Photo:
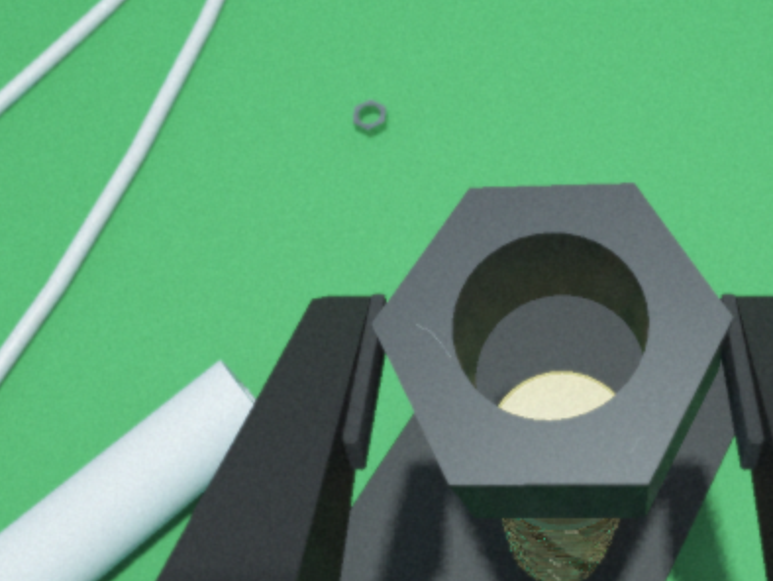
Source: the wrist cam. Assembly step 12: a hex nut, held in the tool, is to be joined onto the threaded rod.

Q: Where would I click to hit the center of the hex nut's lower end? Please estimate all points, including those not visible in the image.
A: (560, 374)
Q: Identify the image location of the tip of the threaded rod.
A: (562, 446)
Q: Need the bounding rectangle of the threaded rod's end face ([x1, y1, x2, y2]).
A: [489, 375, 635, 524]
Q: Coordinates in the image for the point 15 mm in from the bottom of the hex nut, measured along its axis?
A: (553, 336)
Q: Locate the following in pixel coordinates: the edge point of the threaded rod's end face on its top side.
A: (561, 374)
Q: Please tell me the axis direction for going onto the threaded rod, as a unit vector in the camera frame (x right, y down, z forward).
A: [0.00, 0.51, 0.86]
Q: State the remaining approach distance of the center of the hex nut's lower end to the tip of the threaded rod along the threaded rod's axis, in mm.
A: Hard to tell from nearly end-on: roughly 5 to 19 mm. A look from the side would settle it.
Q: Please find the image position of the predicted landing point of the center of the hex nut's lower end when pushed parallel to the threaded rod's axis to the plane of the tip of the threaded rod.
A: (559, 395)
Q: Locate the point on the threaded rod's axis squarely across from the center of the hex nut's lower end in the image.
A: (562, 428)
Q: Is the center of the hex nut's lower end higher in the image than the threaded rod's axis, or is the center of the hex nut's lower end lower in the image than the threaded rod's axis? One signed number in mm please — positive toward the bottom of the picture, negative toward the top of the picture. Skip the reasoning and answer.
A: -7.6
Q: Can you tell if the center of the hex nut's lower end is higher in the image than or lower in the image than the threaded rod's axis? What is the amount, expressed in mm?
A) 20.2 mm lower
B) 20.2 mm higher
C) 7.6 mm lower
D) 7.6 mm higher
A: D
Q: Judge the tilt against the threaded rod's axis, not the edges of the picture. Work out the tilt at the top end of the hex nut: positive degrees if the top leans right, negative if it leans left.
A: -4°
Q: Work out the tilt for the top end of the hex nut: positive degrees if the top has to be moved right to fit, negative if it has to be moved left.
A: +4°
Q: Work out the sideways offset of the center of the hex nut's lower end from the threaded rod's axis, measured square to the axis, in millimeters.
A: 7.6
